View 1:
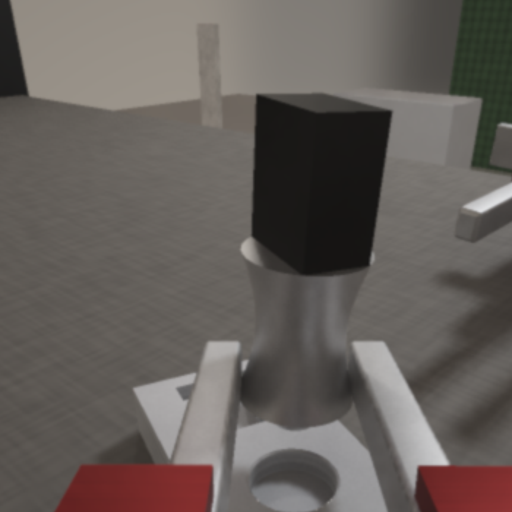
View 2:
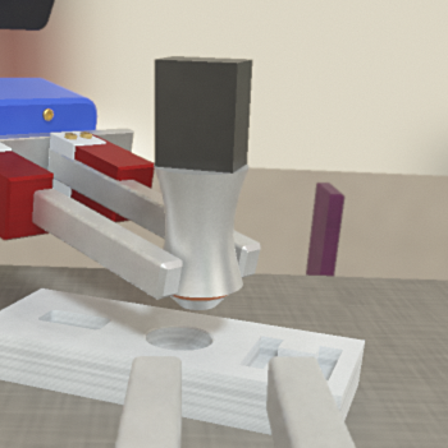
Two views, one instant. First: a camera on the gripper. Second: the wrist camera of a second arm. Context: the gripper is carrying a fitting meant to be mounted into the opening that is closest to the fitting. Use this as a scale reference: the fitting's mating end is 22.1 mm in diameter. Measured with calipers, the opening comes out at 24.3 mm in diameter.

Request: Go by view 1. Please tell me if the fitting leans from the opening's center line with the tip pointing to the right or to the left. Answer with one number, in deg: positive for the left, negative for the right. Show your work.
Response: Tip at (293, 415)
50 mm back along its center line: (308, 238)
If it were straight, that would be at (298, 238)
The difference has a component of 10.4 px to the right
At about 4.41 px/mm, that's 10.4 / 4.41 = 2.4 mm
Its top leans asin(2.4 / 50) = 3° that way, so its tip points to the left
Final answer: 3

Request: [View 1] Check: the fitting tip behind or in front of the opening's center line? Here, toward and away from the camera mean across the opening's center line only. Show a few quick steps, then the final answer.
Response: View 1: tip at (293, 415), opening at (293, 478)
View 2: tip at (197, 303), opening at (179, 337)
Let g be the gap along the axis, d the offset away from view 1's camera, and s the offset to the right in view 1
s ≈ -0.5 mm
In view 1 it looks 16.8 mm out along the axis: 0.74 g + 0.68 d = 16.8
In view 2 it looks 12.2 mm out along the axis: 0.93 g - 0.27 d - 0.24 s = 12.2
Solving: g = 15.3 mm, d = 8.0 mm
Final answer: behind
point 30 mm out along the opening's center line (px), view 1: (296, 387)
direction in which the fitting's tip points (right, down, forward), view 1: [-0.04, 0.85, 0.52]
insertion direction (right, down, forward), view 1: [0.00, 0.85, 0.52]
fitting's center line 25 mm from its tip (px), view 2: (199, 232)
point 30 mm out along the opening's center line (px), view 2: (183, 256)
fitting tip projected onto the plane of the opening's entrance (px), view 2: (195, 344)
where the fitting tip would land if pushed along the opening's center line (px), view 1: (291, 458)

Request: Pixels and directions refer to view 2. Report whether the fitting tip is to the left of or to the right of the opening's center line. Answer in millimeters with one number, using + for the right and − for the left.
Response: 6.0

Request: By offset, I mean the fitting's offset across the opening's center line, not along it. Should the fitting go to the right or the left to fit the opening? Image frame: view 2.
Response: It should go to the left.

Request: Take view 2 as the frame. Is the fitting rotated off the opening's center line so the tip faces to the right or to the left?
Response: right
